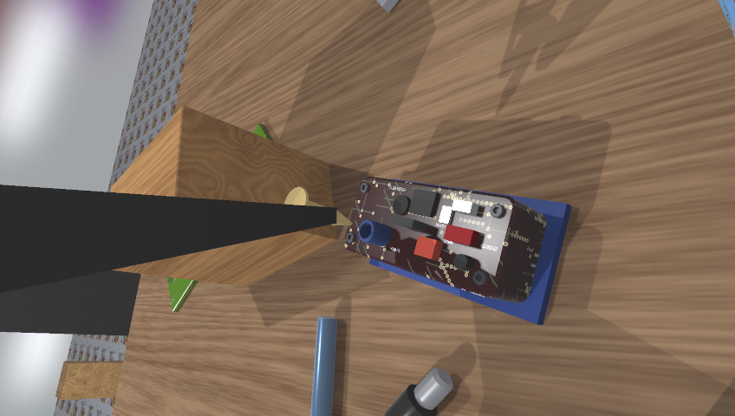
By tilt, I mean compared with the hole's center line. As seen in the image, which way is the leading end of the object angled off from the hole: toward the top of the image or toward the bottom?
bottom

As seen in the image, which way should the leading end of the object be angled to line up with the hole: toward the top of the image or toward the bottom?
top

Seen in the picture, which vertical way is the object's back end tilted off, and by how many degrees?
Up, 2°

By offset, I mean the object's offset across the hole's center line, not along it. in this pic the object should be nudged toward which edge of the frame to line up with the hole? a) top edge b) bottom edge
b

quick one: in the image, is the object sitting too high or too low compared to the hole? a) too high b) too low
a
